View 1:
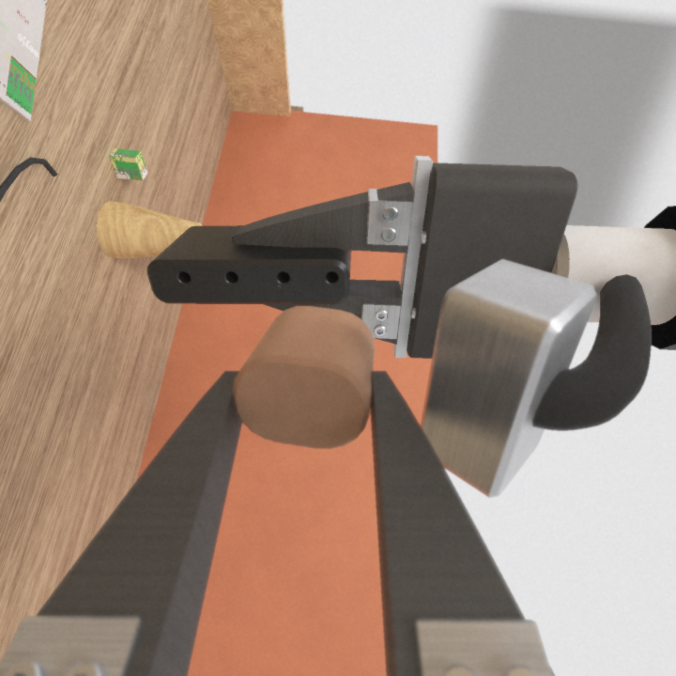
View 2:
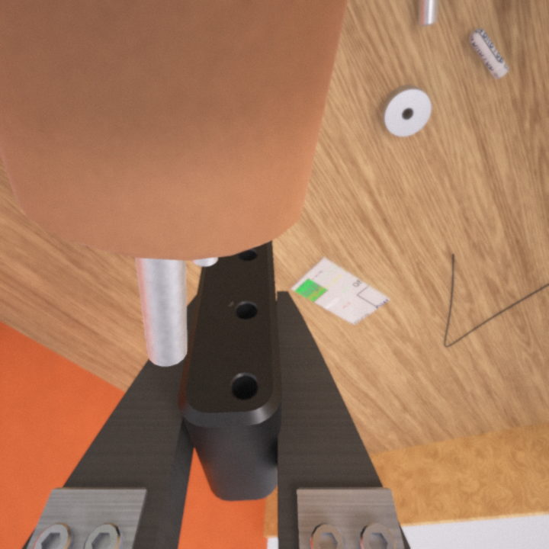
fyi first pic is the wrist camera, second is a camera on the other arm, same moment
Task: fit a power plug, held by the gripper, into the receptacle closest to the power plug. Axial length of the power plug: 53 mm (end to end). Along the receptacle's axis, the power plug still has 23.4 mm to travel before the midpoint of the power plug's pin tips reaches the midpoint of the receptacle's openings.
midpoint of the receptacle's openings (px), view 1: [307, 278]
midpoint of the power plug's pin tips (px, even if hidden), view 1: [329, 322]
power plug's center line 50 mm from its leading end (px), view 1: [301, 400]
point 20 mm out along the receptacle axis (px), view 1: [301, 301]
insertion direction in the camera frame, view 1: [0.05, -0.54, 0.84]
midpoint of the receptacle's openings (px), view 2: [245, 344]
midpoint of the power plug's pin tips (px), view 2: [188, 299]
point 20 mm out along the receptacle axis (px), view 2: [238, 270]
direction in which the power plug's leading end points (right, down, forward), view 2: [-0.14, 0.78, 0.60]
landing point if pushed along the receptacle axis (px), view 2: [210, 388]
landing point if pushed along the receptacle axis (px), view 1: [332, 292]
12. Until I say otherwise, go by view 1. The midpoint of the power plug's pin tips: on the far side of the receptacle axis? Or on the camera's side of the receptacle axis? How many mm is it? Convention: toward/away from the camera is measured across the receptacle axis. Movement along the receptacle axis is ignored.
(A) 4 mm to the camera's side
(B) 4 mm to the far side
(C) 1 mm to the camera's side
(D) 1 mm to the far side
B
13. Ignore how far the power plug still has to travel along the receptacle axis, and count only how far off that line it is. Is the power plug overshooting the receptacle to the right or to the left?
right
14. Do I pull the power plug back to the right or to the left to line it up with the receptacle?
left
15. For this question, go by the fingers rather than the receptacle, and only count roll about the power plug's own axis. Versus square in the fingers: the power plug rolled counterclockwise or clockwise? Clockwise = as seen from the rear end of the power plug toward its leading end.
clockwise
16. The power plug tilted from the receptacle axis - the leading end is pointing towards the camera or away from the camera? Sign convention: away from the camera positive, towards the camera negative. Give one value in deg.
8
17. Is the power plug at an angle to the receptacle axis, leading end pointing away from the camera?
yes
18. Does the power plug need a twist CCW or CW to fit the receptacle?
It needs a 6° twist CCW.
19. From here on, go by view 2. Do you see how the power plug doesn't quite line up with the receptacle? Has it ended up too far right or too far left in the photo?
It's ended up too far left.
